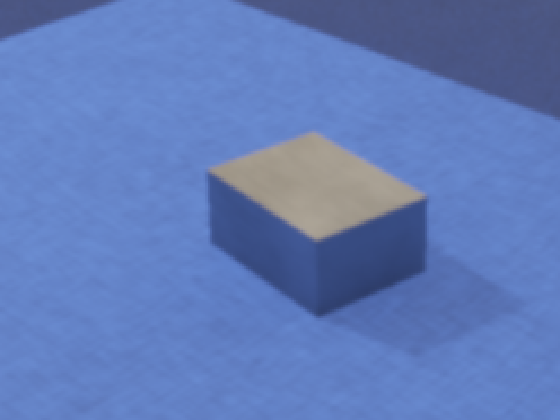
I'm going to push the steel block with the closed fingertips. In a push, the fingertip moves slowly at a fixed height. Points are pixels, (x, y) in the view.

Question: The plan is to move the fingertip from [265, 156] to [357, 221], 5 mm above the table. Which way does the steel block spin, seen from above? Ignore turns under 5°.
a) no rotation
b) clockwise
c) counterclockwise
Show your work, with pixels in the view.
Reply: In the view, it goes mostly right.
The center of mass is at [315, 220]. Projected to the push's height, it's at [316, 245].
The push's line passes above the center of mass.
Pushing right, above the center of mass, turns it clockwise.
Answer: b
